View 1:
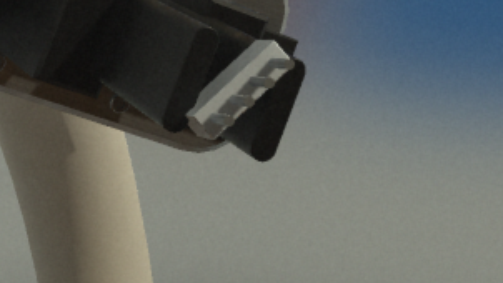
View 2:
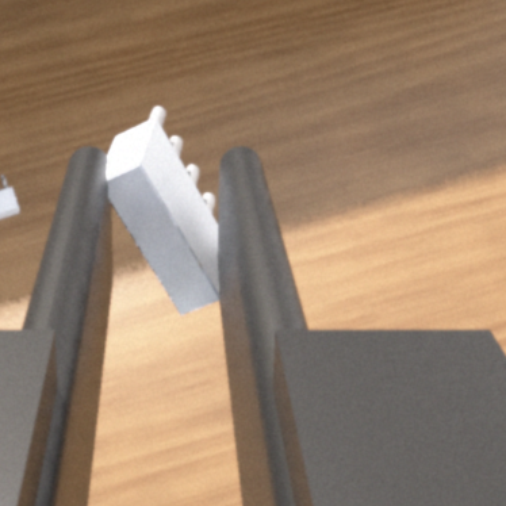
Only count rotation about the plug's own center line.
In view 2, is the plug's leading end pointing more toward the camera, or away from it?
Away

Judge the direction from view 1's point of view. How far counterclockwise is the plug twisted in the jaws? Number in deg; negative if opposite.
-29
